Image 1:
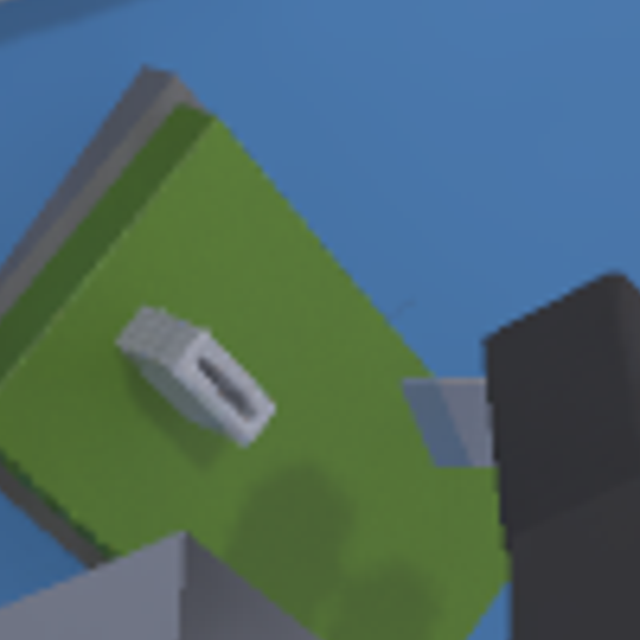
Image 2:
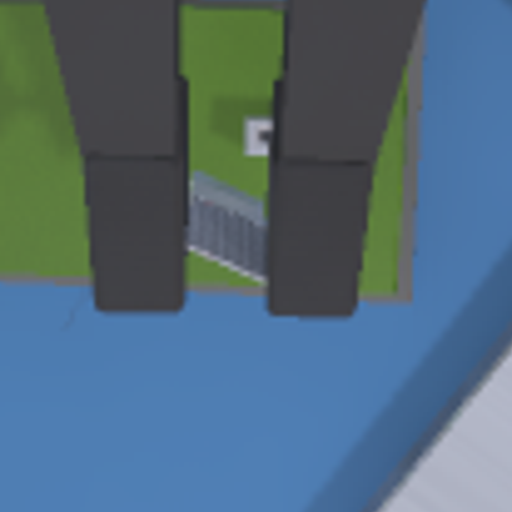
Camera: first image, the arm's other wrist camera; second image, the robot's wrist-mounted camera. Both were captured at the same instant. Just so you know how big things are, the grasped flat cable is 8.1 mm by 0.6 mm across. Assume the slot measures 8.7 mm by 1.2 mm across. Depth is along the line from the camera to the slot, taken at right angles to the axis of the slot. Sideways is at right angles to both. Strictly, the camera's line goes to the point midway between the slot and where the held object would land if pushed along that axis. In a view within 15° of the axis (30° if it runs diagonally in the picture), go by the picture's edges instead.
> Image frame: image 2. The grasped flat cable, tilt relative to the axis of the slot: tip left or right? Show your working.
Tip at (227, 187)
20 mm back along its center line: (226, 242)
If it were straight, that would be at (197, 194)
The difference has a component of 27.9 px right
At about 10.65 px/mm, that's 27.9 / 10.65 = 2.6 mm
Its rear end leans asin(2.6 / 20) = 7° that way, so its tip points left
=> left
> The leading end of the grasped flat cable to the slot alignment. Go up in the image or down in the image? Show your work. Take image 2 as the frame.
Tip at (227, 187), slot at (296, 137)
Gap along the axis ≈ 13.7 mm
Pushed straight in, it lands at (244, 184)
Its miss has a component of 46.5 px down in the image
Scale that way ≈ 8.78 px/mm
Offset = 46.5 / 8.78 = 5.3 mm
=> up
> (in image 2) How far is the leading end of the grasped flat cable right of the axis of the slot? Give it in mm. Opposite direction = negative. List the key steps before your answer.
Tip at (227, 187), slot at (296, 137)
Gap along the axis ≈ 13.7 mm
Pushed straight in, it lands at (244, 184)
Its miss has a component of 51.2 px left
Scale that way ≈ 8.68 px/mm
Offset = 51.2 / 8.68 = 5.9 mm
=> -5.9
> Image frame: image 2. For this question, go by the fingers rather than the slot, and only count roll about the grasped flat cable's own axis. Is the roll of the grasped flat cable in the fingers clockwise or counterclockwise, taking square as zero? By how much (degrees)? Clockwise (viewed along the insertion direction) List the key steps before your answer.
Across its tip, its midline runs from (193, 171) to (262, 203)
Square in the fingers, that would run from (189, 187) to (266, 188)
So it's rolled about 24° clockwise
=> 24° clockwise
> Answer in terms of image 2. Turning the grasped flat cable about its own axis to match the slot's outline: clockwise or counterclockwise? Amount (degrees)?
24° counterclockwise
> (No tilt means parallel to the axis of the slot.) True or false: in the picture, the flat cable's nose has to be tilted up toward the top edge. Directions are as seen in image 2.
False
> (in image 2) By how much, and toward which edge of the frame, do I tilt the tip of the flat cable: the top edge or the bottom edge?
13° toward the bottom edge
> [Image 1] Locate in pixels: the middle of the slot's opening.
(229, 390)
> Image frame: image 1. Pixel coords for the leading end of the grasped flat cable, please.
(419, 421)
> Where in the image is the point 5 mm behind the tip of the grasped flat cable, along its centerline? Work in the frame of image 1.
(467, 423)
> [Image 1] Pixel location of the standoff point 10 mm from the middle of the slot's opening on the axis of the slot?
(311, 426)
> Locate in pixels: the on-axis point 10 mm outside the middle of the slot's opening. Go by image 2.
(287, 137)
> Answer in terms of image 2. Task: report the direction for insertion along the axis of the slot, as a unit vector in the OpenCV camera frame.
[0.12, -0.18, 0.98]
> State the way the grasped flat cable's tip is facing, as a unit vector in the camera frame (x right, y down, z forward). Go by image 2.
[-0.02, -0.39, 0.92]
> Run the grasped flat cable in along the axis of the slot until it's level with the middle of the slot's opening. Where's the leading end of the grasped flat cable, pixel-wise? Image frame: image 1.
(303, 375)
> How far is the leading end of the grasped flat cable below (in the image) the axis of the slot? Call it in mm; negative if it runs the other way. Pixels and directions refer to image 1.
-3.6
